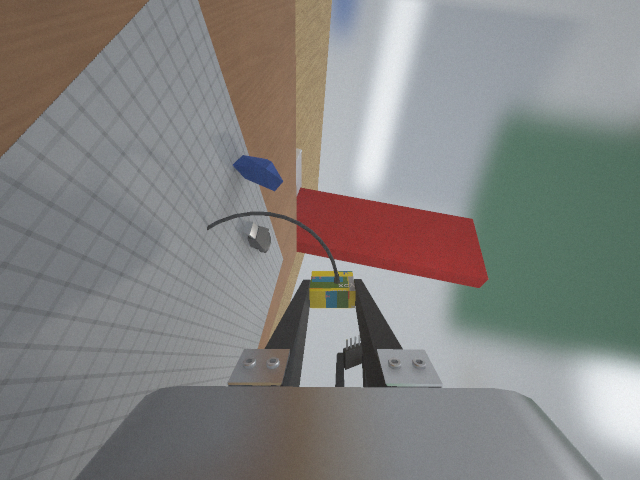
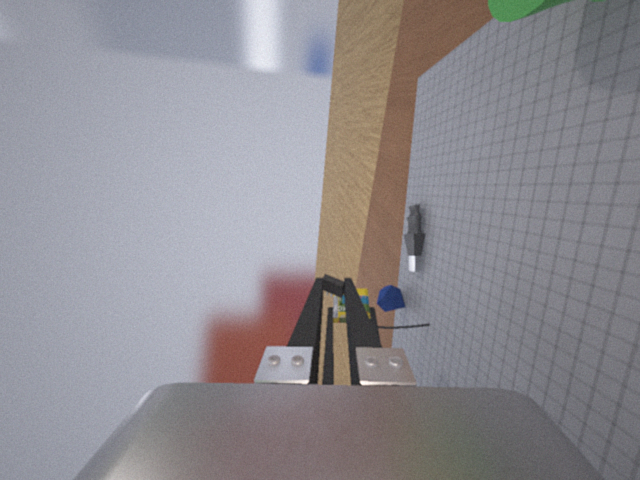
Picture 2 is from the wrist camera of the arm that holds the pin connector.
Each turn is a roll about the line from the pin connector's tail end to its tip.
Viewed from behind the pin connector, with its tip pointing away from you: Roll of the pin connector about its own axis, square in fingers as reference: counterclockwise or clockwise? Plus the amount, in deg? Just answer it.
24° clockwise

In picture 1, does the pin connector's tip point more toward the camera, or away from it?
toward
